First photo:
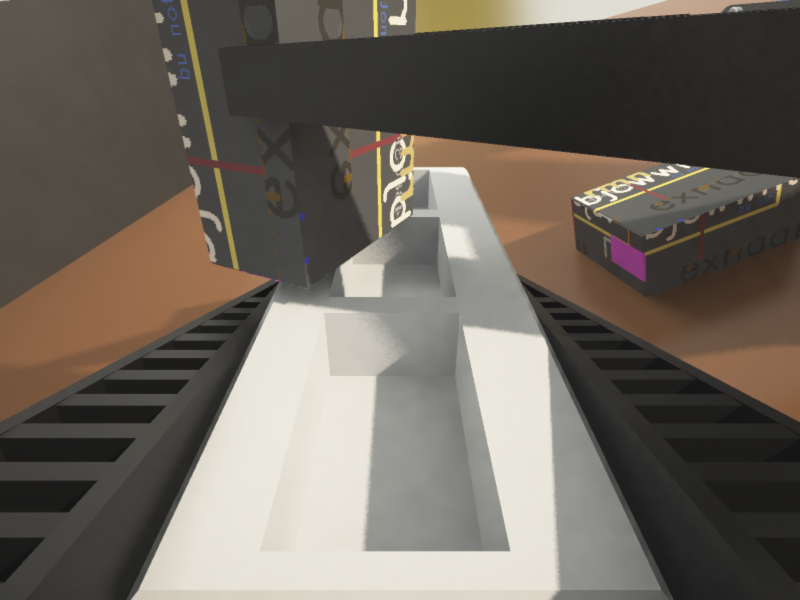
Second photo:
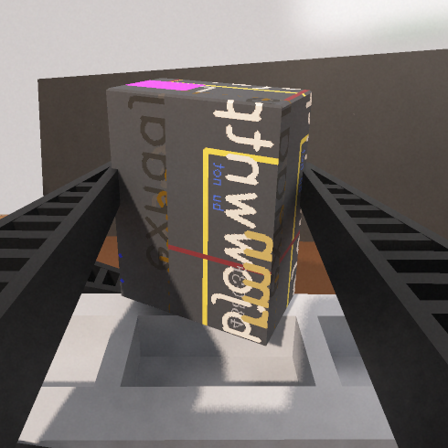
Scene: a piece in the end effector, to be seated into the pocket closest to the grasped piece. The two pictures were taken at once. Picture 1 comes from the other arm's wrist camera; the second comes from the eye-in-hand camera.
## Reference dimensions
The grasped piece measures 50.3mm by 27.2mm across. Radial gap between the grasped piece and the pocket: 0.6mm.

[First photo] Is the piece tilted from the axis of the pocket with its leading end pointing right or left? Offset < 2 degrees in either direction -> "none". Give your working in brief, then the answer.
Leading end at x=323, y=237
50 mm back along its center line: x=303, y=11
If it were straight, that would be at x=303, y=11
The difference has a component of 0.0 px left
At about 4.91 px/mm, that's 0.0 / 4.91 = 0.0 mm
Its rear end leans asin(0.0 / 50) = 0° that way
So: none
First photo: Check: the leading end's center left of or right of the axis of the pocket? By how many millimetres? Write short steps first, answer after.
Leading end at x=323, y=237, pocket at x=393, y=249
Gap along the axis ≈ 4.6 mm
Pushed straight in, it lands at x=325, y=254
Its miss has a component of 68.6 px left
Scale that way ≈ 3.75 px/mm
Offset = 68.6 / 3.75 = 18.3 mm
So: 18.3 mm left
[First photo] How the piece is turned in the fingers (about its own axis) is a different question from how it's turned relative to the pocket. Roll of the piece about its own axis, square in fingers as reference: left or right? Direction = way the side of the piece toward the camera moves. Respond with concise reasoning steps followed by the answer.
Across its leading end, its midline runs from x=284, y=229 to x=366, y=246
Square in the fingers, that would run from x=273, y=237 to x=373, y=237
So it's rolled about 27° left
So: left
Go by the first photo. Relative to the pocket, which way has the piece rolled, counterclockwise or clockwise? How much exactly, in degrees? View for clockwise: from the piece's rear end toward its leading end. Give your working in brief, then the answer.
Across its leading end, its midline runs from x=284, y=229 to x=366, y=246
Matched to the pocket, that would run from x=273, y=237 to x=373, y=237
So it's rolled about 27° clockwise
So: 27 degrees clockwise
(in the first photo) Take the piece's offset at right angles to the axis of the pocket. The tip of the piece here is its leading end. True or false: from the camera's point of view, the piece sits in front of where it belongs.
True
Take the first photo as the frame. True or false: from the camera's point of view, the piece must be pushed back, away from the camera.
True
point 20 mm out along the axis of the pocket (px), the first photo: x=393, y=175
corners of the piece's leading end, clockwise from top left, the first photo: x=215, y=264, x=335, y=203, x=409, y=216, x=307, y=289
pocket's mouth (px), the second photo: x=217, y=347
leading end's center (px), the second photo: x=208, y=296
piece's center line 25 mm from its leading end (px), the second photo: x=209, y=228
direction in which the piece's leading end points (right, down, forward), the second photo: [-0.02, 0.94, 0.34]
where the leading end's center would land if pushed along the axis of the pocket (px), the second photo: x=208, y=307
